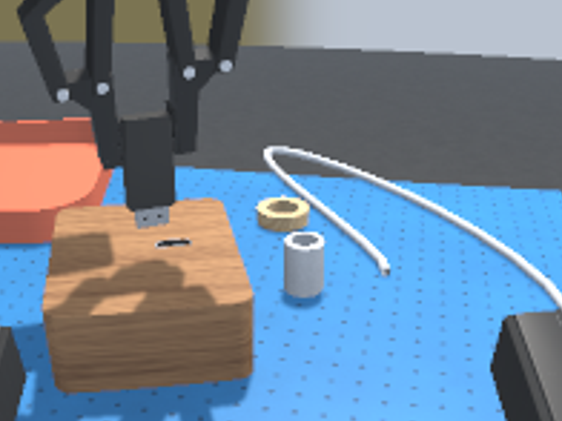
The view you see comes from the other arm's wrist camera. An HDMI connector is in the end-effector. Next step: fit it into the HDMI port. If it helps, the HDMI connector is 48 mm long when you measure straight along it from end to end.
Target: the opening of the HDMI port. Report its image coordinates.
[173, 242]

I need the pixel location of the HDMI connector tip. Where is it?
[152, 224]

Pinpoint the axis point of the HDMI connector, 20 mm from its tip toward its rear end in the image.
[149, 180]

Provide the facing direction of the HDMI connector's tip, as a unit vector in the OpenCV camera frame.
[0.02, 0.95, 0.31]

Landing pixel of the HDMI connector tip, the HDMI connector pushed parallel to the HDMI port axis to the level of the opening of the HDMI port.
[154, 255]

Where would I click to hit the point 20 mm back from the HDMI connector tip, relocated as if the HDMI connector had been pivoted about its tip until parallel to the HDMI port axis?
[149, 180]

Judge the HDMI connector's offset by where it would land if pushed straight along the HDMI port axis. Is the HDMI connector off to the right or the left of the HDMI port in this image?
The left

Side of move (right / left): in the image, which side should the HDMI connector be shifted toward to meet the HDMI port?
Right

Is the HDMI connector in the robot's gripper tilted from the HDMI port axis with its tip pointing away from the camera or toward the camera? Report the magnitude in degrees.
0°

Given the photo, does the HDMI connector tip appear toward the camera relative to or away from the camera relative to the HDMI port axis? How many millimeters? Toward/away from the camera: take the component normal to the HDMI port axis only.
Hard to tell from this view: somewhere between 18 mm toward and 5 mm toward. A closer look or another angle would help.

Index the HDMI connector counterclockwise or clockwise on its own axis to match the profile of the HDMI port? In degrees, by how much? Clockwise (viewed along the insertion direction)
Can't tell exactly from this view: probably between 18° clockwise and 22° counterclockwise. I'd look again from closer, or from another side.
